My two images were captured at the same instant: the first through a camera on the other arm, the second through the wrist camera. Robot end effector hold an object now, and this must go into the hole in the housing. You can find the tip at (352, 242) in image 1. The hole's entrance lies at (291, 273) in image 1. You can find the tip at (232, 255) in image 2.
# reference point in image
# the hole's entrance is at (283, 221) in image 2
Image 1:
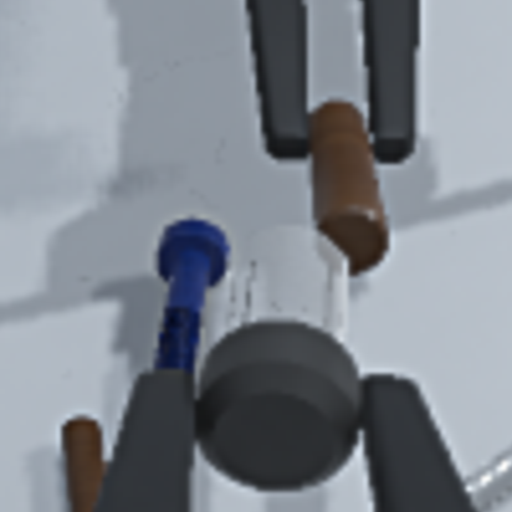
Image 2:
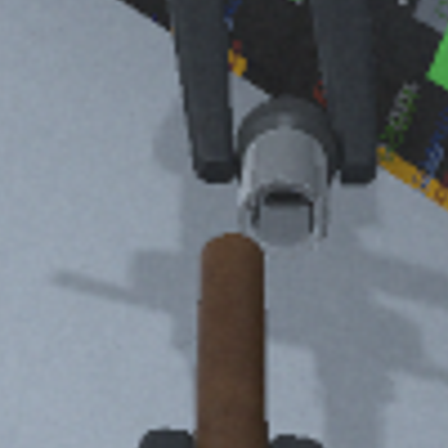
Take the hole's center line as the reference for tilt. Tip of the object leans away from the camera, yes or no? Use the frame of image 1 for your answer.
No

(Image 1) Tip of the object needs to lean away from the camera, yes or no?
Yes

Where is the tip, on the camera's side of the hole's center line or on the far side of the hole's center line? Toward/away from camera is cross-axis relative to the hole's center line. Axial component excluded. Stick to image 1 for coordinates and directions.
Far side

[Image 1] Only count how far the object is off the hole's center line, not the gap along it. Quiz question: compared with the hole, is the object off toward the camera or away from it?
Away from it

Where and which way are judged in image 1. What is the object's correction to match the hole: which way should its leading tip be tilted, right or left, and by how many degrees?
Left, 3 degrees

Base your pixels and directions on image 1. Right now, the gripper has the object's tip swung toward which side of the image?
Right
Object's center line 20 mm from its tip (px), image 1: (344, 187)
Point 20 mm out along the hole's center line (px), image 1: (300, 179)
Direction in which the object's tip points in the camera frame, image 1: [-0.04, 0.25, -0.97]
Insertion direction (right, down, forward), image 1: [-0.10, 0.44, -0.89]
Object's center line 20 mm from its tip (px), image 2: (231, 364)
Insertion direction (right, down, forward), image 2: [0.05, -0.40, 0.91]
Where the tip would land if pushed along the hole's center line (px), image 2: (235, 225)
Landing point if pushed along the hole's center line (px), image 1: (351, 285)

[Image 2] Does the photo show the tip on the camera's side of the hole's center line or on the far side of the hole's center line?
Far side

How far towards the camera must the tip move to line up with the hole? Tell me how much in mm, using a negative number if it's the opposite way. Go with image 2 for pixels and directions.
1.2

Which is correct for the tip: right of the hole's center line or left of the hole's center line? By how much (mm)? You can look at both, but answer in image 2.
6.2 mm left
